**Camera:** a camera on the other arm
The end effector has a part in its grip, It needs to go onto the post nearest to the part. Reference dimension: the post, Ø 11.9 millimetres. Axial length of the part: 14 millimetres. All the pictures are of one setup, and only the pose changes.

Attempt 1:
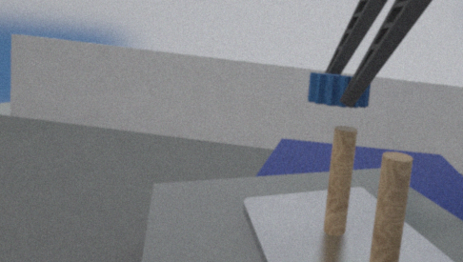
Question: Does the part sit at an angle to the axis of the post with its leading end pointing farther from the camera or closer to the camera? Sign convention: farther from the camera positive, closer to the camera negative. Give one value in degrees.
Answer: -2.2
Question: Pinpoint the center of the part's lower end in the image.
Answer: [337, 103]
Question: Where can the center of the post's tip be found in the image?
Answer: [346, 128]
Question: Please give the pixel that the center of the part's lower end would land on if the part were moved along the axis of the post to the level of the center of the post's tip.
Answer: [335, 126]

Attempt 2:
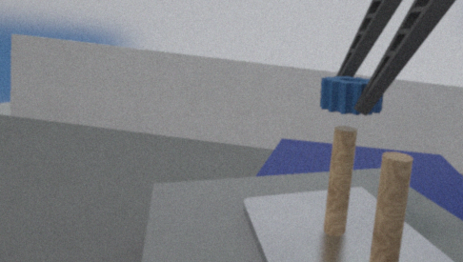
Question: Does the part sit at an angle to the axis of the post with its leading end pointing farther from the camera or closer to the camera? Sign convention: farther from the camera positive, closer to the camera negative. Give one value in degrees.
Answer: 2.4
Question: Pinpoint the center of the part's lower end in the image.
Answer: [350, 108]
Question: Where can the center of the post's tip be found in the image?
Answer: [346, 128]
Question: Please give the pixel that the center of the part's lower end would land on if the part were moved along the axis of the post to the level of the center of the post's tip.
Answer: [348, 129]

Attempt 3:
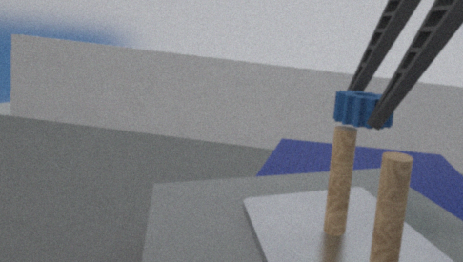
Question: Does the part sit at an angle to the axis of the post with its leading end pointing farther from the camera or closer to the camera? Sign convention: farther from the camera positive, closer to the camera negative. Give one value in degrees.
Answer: 0.4
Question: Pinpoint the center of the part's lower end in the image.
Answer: [362, 121]
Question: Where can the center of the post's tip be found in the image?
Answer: [346, 128]
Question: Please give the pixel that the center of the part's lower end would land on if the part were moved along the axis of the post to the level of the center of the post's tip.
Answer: [361, 128]

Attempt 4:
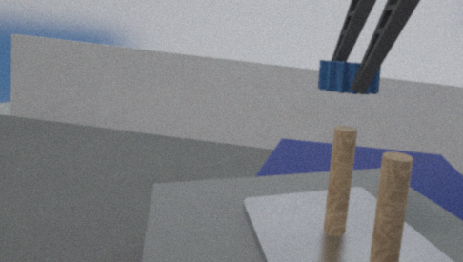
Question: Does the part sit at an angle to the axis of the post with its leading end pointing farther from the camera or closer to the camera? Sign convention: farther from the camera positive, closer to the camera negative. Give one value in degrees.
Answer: -0.2
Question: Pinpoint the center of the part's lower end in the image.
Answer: [348, 90]
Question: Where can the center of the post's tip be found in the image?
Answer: [346, 128]
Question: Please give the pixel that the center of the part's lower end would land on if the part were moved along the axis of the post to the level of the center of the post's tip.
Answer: [344, 127]

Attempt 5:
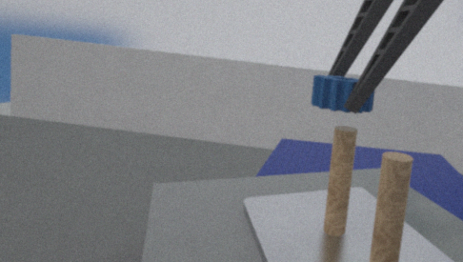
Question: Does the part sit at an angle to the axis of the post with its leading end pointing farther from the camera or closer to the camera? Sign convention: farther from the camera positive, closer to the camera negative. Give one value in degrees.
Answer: 0.0
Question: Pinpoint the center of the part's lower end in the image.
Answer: [341, 107]
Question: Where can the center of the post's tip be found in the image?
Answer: [346, 128]
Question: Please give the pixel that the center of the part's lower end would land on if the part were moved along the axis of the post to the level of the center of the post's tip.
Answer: [339, 128]
